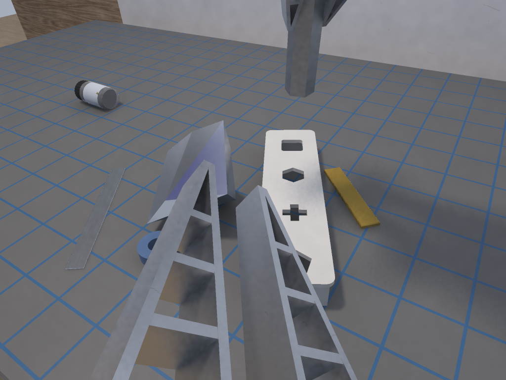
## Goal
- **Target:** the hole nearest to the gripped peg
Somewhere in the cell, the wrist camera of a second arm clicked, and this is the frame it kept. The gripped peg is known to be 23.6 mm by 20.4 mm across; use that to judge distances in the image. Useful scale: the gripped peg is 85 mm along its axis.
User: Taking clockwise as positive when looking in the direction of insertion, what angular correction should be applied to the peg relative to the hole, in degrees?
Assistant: 19.2°

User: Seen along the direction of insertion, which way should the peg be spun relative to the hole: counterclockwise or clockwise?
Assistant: It should be spun clockwise.

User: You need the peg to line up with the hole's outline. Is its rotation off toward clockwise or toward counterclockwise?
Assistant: It's off toward counterclockwise.

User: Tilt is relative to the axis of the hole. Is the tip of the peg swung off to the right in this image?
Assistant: No.

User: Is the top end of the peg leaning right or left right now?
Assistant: Right

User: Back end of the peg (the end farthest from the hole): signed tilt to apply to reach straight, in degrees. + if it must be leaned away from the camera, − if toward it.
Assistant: 6.1°

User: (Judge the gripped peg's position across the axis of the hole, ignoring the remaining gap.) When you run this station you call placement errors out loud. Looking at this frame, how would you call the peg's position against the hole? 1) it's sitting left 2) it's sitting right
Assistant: 2

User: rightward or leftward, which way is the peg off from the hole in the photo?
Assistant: rightward

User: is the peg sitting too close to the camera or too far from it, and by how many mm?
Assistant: too close to the camera, 4.9 mm

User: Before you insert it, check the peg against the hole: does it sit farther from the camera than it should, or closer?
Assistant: Closer

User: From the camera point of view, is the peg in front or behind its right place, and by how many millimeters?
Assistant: In front, 4.9 mm
